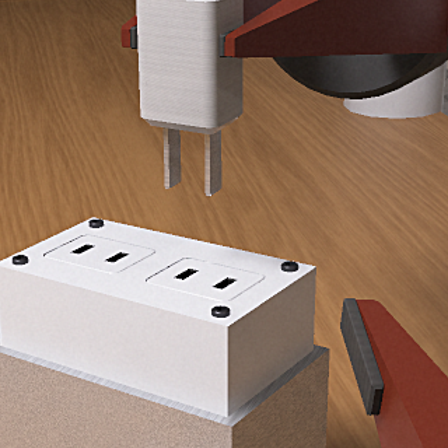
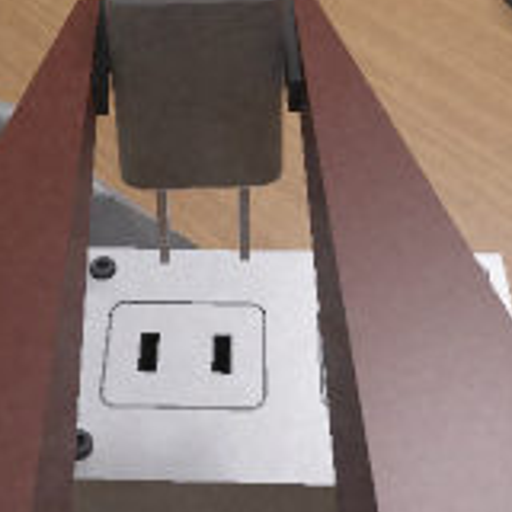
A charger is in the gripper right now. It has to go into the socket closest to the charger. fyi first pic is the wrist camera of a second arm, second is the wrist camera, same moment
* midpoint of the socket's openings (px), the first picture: (205, 278)
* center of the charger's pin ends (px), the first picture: (193, 189)
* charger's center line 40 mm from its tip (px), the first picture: (190, 43)
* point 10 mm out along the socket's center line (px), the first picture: (205, 245)
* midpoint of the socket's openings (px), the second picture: (185, 353)
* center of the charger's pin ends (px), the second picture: (205, 249)
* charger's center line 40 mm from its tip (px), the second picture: (197, 46)
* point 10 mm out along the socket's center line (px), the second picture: (183, 314)
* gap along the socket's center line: 25.6 mm
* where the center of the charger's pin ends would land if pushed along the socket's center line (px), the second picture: (207, 353)
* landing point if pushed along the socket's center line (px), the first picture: (193, 276)
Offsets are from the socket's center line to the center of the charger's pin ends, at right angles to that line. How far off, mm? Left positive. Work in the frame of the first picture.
3.2 mm
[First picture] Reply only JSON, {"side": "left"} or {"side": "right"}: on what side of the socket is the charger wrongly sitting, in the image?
{"side": "left"}
